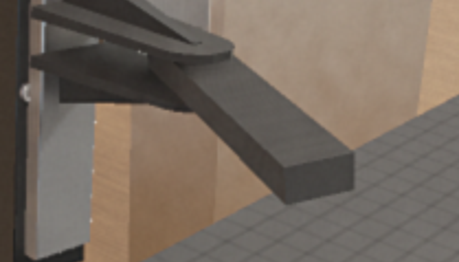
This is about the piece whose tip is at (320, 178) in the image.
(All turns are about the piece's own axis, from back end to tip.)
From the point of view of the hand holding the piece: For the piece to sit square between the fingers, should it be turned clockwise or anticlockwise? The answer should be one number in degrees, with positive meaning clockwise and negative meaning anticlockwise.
-9
